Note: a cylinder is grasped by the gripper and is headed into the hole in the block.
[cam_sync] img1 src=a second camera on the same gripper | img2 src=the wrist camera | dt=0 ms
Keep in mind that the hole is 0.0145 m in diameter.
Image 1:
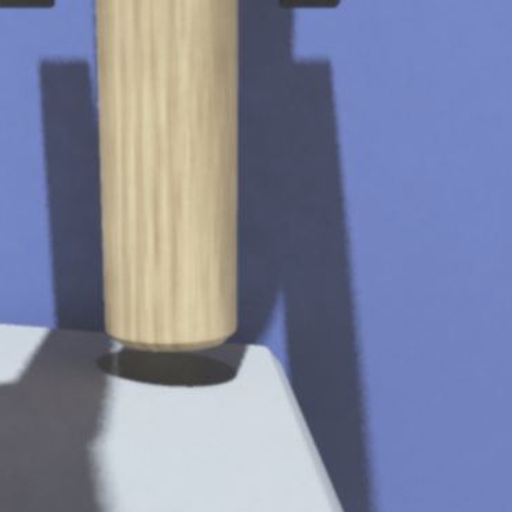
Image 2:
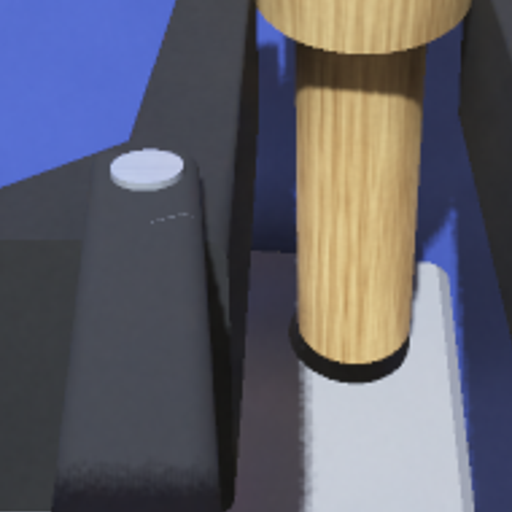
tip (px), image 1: (171, 337)
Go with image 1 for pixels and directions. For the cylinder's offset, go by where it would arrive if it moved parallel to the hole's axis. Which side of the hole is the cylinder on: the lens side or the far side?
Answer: the lens side
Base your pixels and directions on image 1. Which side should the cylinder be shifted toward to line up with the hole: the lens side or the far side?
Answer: the far side
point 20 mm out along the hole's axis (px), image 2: (369, 215)
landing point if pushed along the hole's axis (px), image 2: (350, 345)
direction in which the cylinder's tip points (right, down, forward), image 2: [0.04, 0.78, 0.63]
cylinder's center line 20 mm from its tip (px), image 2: (356, 202)
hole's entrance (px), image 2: (348, 336)
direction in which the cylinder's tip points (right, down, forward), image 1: [0.00, 0.96, 0.27]
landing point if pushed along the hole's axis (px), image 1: (168, 371)
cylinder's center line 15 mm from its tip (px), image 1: (169, 185)
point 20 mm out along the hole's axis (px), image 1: (184, 168)
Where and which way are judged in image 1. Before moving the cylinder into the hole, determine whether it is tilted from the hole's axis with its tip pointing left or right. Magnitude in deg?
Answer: 5.5° right
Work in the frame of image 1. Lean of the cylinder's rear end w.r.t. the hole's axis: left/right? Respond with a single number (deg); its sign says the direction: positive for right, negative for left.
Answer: -5.5
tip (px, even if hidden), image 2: (353, 326)
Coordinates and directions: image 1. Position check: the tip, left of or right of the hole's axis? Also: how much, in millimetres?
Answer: 0.2 mm right
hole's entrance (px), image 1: (166, 367)
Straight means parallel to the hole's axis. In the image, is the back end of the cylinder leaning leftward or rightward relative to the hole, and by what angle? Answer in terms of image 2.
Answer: Leftward, 5.4°
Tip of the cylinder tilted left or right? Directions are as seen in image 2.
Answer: Right
